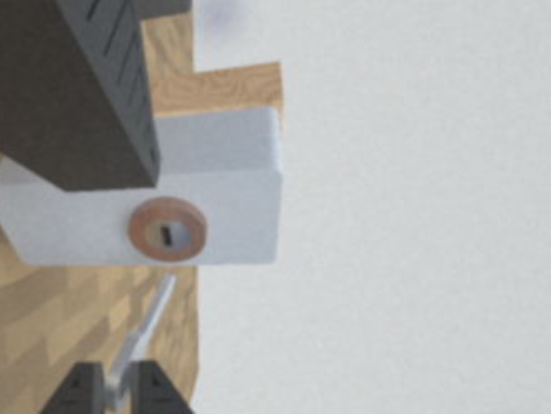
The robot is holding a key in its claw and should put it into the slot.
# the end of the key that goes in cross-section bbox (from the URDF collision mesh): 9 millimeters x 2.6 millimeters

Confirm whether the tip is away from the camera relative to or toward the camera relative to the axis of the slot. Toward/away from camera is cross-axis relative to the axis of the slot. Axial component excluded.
Away

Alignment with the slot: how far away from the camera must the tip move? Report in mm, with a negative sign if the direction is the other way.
-10.1

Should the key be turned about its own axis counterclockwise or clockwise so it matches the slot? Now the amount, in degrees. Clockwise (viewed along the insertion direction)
Counterclockwise, 11 degrees

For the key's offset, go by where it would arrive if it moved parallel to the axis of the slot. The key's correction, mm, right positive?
-3.8 mm

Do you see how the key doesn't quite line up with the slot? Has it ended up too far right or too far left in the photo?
It's ended up too far right.

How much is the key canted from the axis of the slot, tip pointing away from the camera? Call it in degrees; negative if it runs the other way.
0

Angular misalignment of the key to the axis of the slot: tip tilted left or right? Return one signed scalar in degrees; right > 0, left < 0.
13

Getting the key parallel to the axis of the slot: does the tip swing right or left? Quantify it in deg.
Left, 13 degrees
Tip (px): (171, 277)
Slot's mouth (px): (166, 236)
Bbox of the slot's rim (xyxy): [159, 225, 173, 246]
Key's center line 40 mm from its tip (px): (121, 379)
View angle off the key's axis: 52 degrees
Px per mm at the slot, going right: 3.0
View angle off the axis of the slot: 45 degrees
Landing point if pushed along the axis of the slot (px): (174, 258)
